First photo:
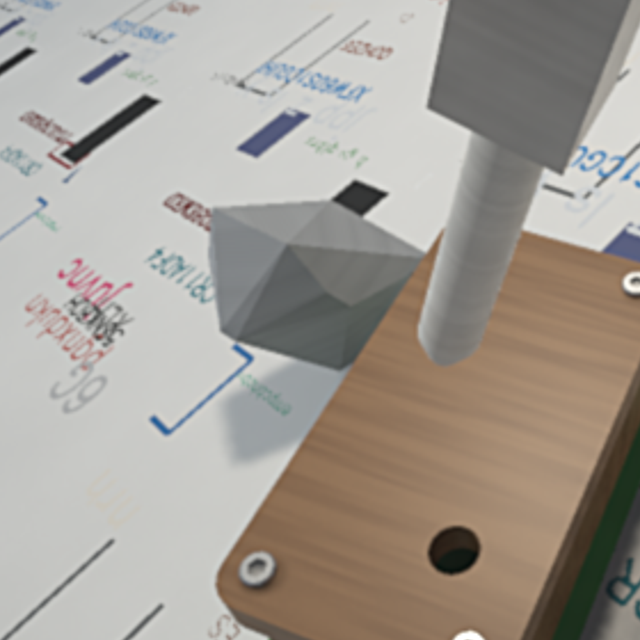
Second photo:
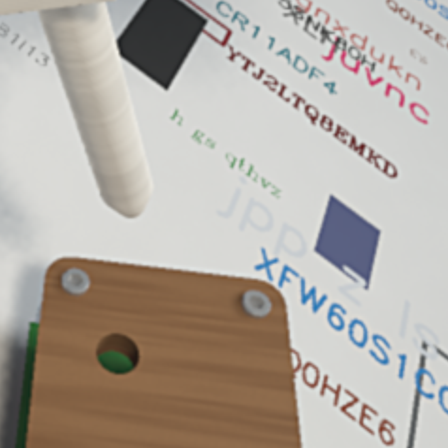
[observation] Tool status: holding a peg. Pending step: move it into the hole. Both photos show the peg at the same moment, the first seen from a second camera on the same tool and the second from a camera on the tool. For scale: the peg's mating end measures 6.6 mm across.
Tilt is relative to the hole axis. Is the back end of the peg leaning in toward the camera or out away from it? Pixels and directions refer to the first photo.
toward
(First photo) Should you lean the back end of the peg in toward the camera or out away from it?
away
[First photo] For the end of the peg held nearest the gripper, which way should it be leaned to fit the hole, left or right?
left
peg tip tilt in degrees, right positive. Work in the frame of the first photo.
-13.9
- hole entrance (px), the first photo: (454, 550)
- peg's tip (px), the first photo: (444, 352)
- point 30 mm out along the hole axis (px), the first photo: (425, 434)
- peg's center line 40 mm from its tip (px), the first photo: (526, 91)
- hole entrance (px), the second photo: (117, 353)
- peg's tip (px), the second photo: (131, 206)
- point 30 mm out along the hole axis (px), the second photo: (142, 259)
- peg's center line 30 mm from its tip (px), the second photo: (80, 38)
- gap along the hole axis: 45.2 mm
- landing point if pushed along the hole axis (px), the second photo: (97, 362)
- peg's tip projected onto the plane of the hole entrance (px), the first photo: (482, 545)
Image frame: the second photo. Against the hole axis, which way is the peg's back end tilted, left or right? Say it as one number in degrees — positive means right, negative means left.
-16.5
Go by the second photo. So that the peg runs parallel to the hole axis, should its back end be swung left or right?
right
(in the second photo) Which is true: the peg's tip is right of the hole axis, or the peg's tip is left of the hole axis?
left
